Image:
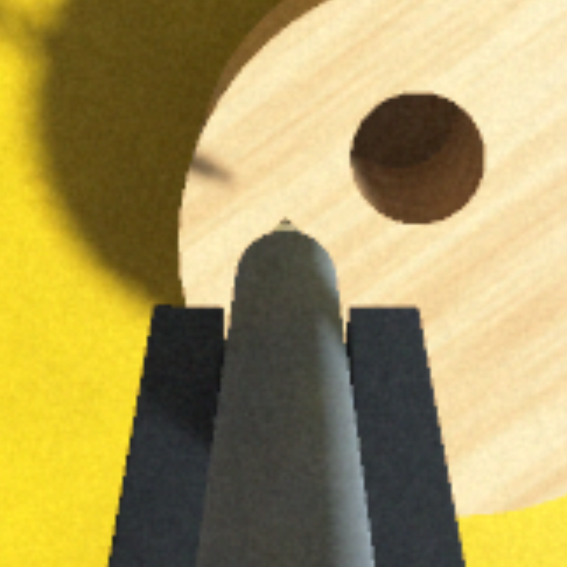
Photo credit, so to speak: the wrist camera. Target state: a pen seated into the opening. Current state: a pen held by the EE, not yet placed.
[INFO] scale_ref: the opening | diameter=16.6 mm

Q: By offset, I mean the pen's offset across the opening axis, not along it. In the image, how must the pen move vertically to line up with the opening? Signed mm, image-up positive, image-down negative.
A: +5.8 mm
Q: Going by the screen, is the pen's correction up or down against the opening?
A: The correction is up on the screen.
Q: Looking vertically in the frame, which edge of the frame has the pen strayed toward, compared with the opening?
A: The bottom edge
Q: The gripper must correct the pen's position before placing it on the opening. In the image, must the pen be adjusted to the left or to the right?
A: To the right
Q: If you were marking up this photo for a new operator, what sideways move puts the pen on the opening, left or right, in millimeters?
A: Right, 16.1 mm
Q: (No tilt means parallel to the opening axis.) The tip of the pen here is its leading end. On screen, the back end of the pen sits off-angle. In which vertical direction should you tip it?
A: Down
